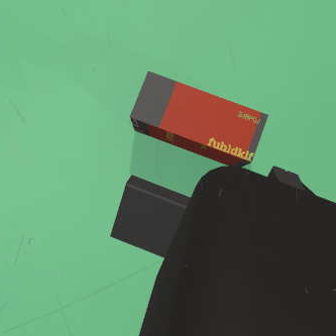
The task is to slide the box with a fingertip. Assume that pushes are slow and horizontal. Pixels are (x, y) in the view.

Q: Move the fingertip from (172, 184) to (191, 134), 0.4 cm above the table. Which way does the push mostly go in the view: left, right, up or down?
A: up

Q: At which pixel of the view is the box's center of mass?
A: (196, 123)

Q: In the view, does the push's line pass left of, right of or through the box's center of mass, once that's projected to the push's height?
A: Through it

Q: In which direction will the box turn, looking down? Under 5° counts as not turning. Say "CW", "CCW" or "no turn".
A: no turn
